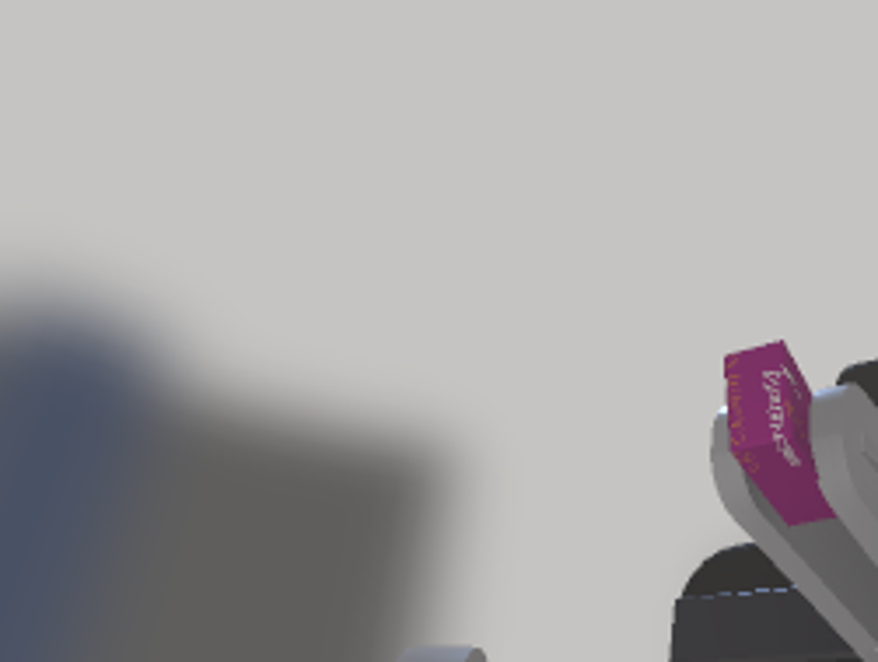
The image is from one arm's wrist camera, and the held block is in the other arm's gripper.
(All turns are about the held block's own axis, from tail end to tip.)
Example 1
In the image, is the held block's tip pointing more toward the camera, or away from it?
toward
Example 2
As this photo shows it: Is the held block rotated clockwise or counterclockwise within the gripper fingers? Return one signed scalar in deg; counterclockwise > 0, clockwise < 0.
7
